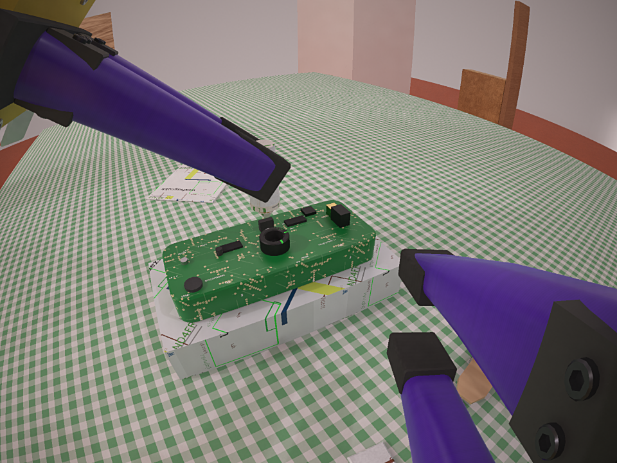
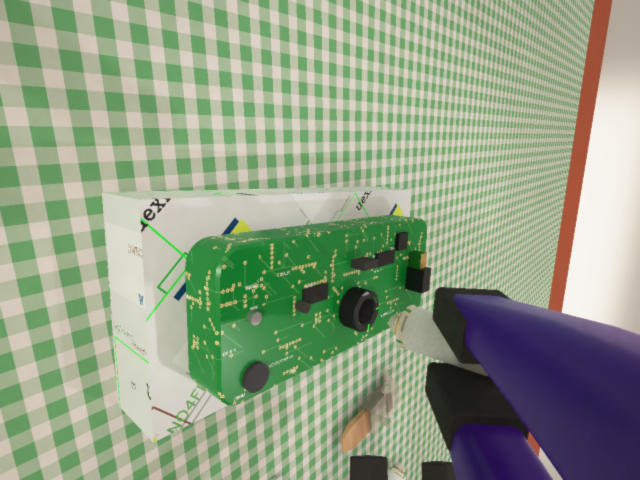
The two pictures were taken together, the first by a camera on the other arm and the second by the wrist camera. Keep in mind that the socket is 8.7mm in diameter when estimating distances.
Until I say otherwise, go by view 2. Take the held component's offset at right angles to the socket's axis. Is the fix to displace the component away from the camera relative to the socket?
Yes
